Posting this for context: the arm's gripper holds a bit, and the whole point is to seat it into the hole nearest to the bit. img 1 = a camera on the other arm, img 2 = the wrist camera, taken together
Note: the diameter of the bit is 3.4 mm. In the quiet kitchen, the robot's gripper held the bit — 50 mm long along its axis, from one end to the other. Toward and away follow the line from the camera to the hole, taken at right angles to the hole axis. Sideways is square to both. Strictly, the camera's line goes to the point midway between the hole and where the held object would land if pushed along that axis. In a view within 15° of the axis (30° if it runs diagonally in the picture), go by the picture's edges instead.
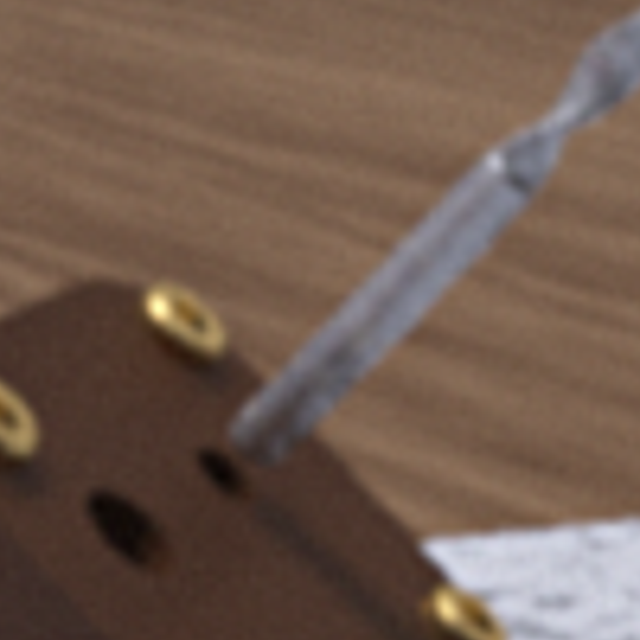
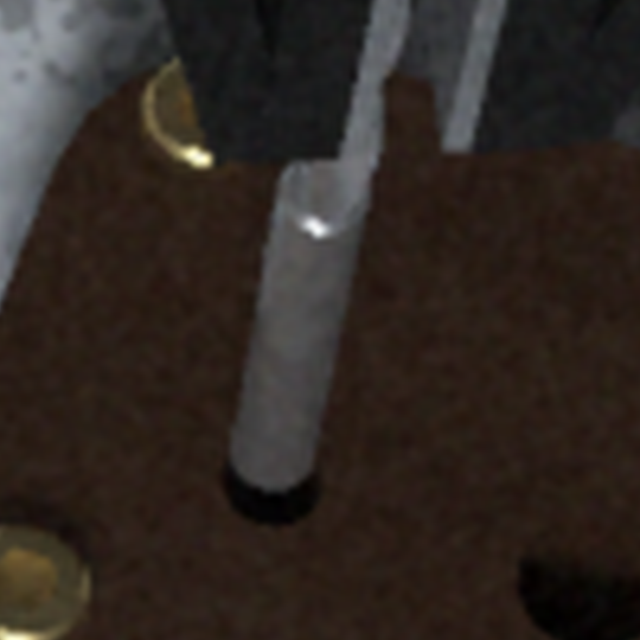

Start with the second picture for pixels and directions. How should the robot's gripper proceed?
It's lined up and straight, so push it straight in.
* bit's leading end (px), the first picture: [250, 448]
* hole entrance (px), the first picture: [225, 475]
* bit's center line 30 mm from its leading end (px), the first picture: [608, 71]
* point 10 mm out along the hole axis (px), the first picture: [339, 356]
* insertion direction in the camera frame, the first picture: [-0.62, 0.62, 0.48]
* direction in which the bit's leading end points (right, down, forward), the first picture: [-0.62, 0.62, 0.48]
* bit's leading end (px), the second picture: [271, 456]
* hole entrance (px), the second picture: [272, 480]
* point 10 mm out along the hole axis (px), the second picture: [294, 371]
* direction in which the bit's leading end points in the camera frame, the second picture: [0.00, 0.47, 0.88]
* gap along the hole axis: 2.2 mm
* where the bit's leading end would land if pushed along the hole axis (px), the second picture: [267, 479]
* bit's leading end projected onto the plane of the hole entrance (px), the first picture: [227, 474]
